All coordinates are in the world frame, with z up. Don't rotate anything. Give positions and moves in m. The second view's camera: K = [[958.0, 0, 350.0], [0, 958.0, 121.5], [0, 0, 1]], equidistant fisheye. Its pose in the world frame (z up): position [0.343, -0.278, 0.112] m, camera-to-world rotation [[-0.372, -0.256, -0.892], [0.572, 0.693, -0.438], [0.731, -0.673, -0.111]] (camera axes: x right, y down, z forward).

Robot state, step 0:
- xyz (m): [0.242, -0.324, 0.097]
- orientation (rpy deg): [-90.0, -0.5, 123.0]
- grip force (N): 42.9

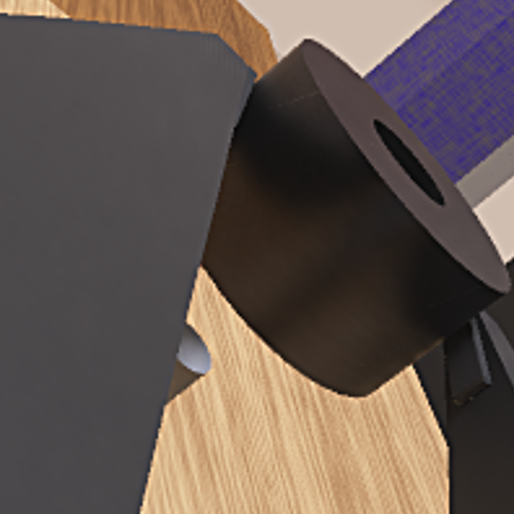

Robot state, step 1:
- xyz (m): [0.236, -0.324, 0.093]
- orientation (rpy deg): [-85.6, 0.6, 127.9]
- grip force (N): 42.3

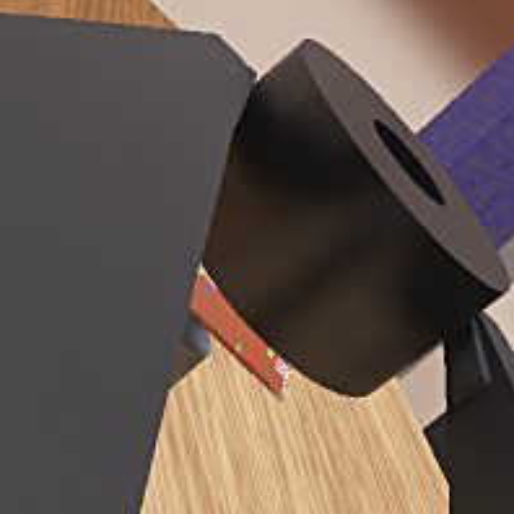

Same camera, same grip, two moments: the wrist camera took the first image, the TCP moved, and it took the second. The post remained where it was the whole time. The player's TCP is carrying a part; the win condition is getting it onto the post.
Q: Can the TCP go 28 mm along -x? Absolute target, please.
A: [0.208, -0.324, 0.093]
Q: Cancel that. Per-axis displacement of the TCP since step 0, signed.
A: [-0.006, 0.000, -0.004]
